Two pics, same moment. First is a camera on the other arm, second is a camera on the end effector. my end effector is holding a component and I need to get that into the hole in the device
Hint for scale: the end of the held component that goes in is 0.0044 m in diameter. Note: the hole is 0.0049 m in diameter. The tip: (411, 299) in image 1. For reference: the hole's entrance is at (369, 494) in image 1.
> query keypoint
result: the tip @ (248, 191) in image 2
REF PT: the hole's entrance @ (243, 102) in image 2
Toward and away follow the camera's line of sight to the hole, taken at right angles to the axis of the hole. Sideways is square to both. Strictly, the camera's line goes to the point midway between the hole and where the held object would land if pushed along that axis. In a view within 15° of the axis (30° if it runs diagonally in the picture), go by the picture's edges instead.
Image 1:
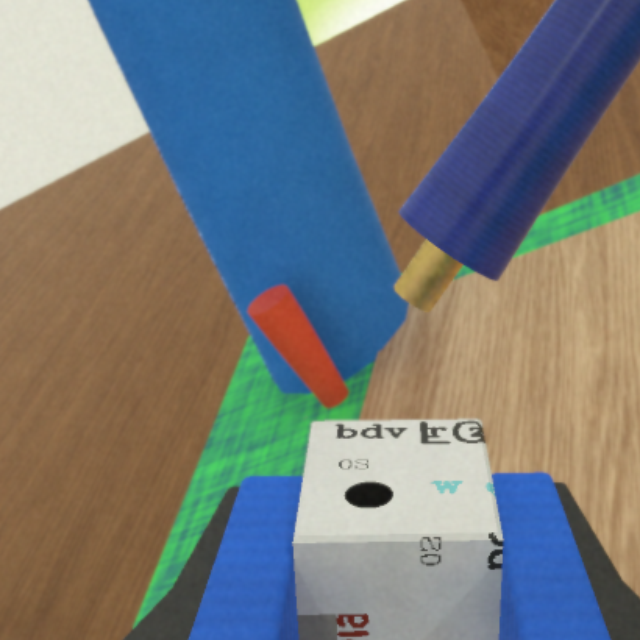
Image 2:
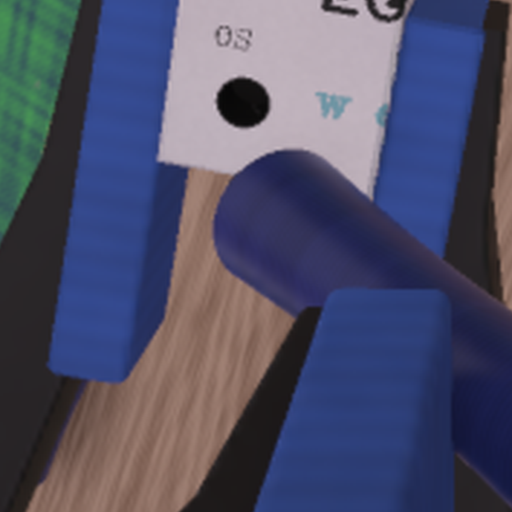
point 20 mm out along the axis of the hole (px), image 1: (365, 320)
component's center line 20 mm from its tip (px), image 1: (531, 126)
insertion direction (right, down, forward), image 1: [0.00, 0.92, 0.40]
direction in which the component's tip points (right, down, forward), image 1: [-0.56, 0.80, 0.23]
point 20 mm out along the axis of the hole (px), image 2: (196, 182)
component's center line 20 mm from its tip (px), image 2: (358, 279)
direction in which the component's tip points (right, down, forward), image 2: [-0.59, -0.24, 0.77]
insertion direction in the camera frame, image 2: [-0.02, -0.28, 0.96]
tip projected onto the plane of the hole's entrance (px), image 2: (292, 103)
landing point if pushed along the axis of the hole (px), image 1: (411, 489)

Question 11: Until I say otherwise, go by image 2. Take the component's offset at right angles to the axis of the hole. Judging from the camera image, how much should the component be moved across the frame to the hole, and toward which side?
4.1 mm toward the left

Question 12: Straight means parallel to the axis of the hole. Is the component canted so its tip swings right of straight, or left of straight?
Left

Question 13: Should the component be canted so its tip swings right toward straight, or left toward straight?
Right

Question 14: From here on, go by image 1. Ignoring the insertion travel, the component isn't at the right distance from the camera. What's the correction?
Bring it closer to the camera.

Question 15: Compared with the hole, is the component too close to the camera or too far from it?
Too far
